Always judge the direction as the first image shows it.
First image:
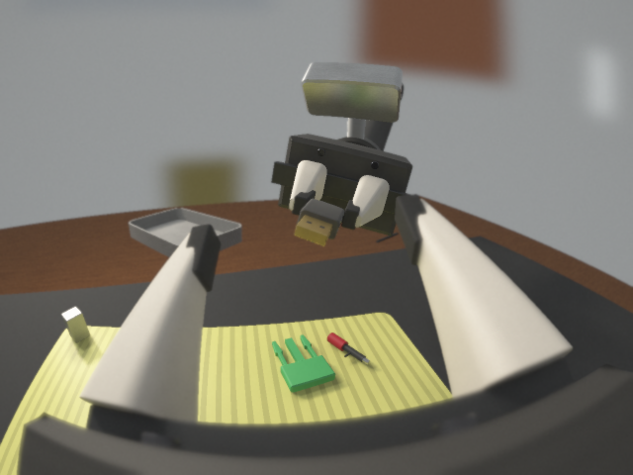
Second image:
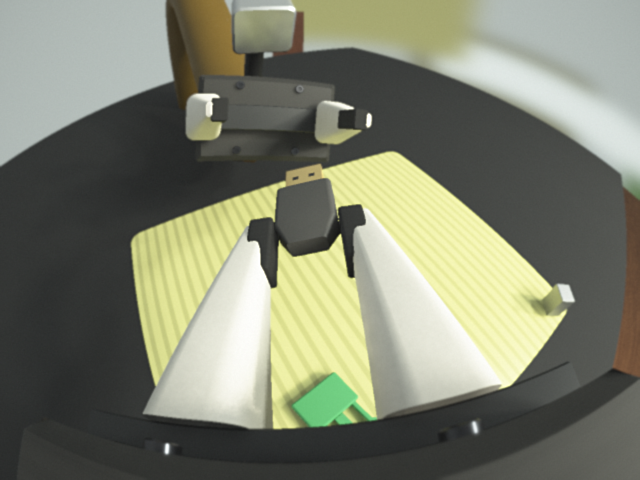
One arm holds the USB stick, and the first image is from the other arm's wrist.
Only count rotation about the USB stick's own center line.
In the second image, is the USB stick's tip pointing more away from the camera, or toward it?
away
